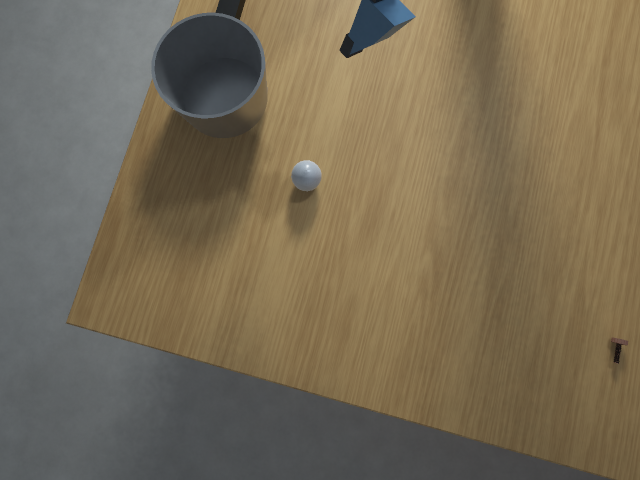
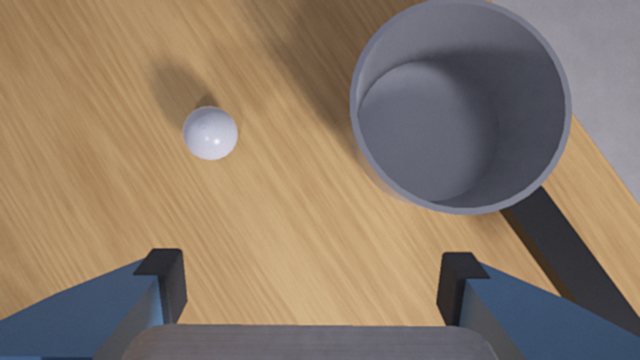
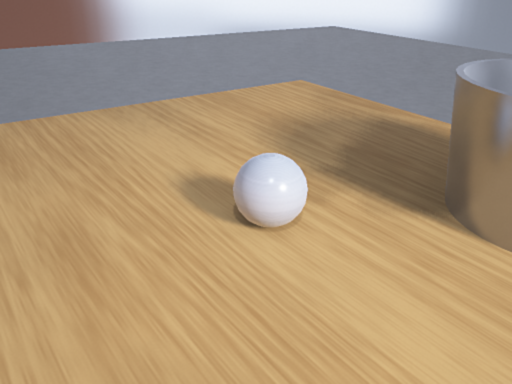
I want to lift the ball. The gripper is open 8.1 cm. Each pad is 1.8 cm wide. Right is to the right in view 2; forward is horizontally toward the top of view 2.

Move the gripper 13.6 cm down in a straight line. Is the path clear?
Yes
